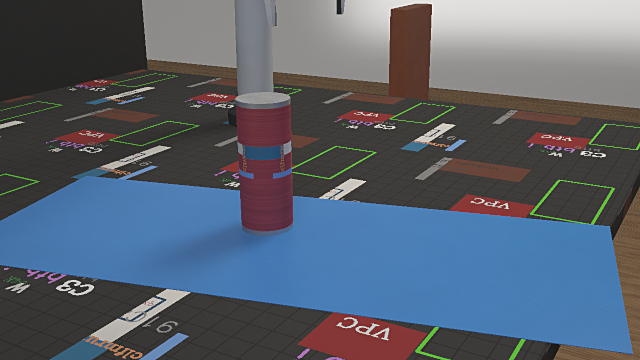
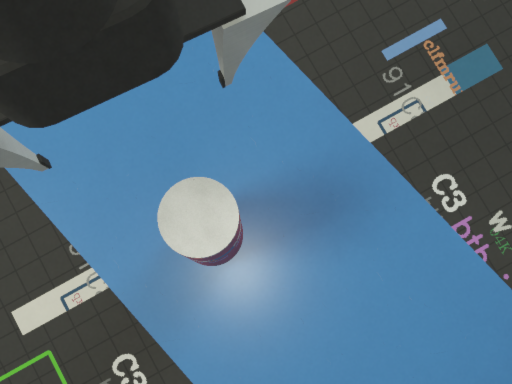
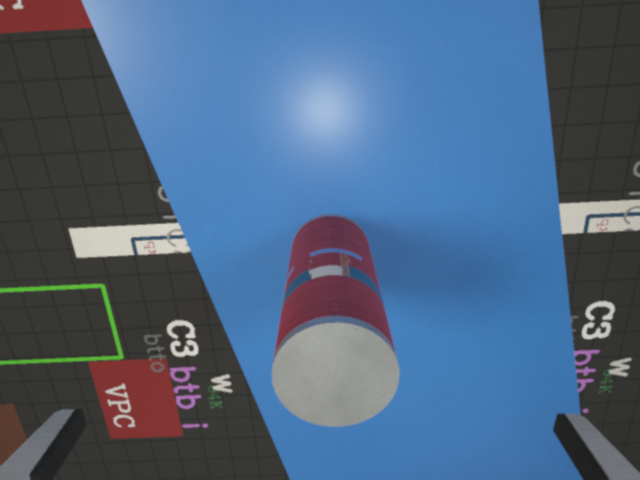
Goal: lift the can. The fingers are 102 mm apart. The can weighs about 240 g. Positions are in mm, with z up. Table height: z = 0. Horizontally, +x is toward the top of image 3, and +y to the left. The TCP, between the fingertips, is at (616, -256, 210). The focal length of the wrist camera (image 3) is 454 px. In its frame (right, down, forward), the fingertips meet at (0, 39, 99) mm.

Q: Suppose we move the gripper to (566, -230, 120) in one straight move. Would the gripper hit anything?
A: Yes.

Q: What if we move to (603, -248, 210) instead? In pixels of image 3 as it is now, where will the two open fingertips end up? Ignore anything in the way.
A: (64, 461) and (510, 465)

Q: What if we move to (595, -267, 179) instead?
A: (187, 393) and (527, 396)
